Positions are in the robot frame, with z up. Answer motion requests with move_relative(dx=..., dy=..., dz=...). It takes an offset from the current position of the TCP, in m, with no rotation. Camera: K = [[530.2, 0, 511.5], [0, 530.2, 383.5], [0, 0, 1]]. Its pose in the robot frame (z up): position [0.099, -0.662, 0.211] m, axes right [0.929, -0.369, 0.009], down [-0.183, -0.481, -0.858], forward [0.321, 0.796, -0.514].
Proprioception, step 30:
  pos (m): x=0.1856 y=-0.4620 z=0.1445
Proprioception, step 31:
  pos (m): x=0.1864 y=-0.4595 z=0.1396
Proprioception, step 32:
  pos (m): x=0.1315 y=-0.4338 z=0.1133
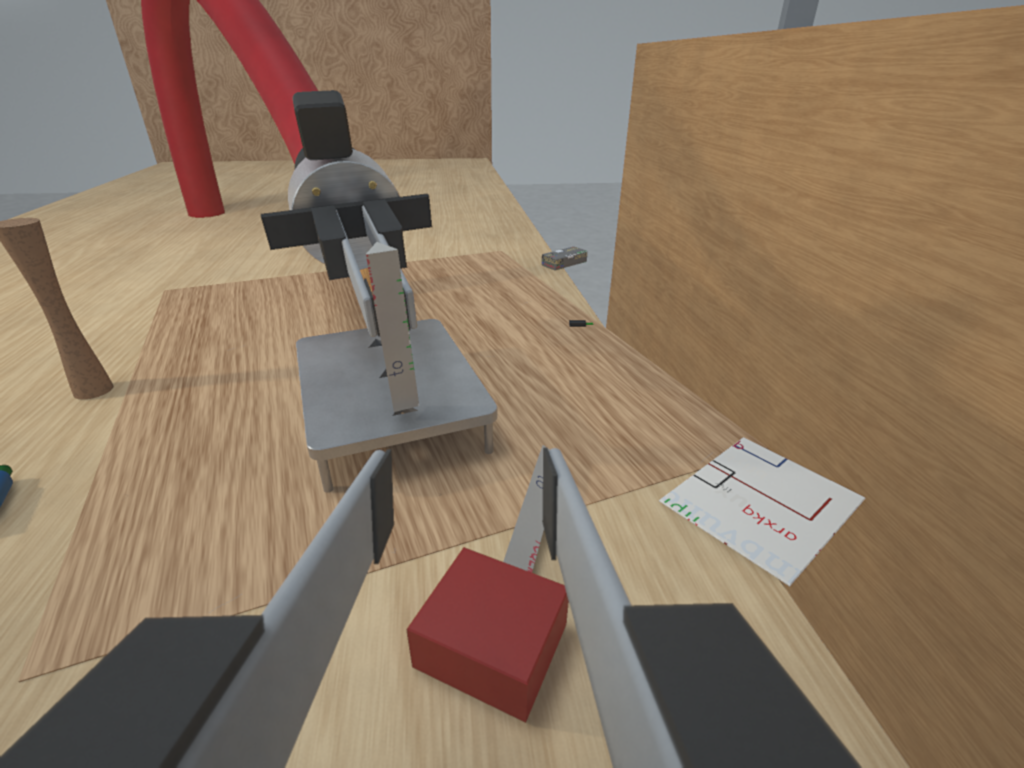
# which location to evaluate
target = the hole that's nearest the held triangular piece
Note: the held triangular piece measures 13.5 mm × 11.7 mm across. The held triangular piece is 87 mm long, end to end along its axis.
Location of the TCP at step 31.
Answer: x=0.1864 y=-0.4595 z=0.1396
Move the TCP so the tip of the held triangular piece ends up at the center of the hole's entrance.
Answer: move_relative(dx=-0.0002, dy=0.0047, dz=-0.0059)
